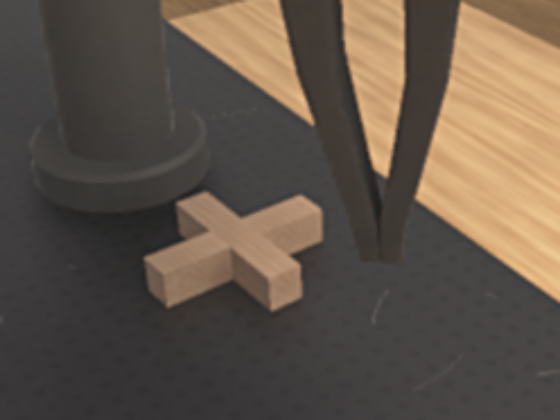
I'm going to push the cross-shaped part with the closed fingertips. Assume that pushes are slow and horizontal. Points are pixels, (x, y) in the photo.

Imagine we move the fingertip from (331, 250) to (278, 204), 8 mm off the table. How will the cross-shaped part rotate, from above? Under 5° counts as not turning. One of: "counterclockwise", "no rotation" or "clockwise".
counterclockwise
